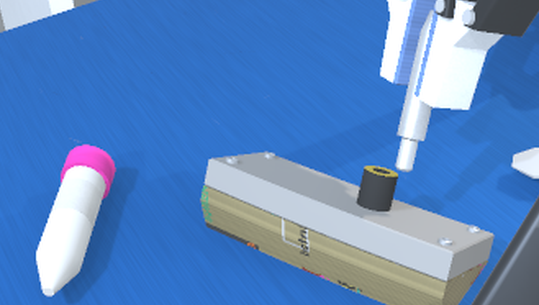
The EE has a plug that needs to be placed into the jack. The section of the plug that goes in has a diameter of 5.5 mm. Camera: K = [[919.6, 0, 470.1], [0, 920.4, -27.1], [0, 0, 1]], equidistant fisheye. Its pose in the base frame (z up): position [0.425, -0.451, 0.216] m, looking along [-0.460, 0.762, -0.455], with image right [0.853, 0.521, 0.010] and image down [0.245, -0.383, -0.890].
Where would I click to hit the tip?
(403, 170)
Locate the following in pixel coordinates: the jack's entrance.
(381, 171)
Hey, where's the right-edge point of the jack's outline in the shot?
(390, 173)
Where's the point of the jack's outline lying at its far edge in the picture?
(381, 169)
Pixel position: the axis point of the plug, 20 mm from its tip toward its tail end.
(416, 110)
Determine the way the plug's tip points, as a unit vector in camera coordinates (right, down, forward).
[-0.22, 0.97, -0.13]
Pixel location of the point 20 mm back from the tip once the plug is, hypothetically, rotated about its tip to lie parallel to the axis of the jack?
(416, 111)
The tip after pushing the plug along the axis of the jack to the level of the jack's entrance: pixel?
(402, 174)
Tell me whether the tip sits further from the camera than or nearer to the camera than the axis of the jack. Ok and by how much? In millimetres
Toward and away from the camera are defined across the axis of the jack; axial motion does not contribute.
Hard to tell from this view: probably between 3.0 mm nearer and 7.0 mm further. A closer look or another angle would help.
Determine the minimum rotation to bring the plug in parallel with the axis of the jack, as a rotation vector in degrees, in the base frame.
[6, 3, -2]
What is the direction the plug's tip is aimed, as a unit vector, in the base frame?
[0.11, -0.58, -0.80]
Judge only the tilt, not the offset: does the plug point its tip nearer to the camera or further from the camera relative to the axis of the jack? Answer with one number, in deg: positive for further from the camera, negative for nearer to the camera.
-7.2
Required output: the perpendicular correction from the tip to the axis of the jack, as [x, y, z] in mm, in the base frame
[-5.0, -4.3, 2.2]
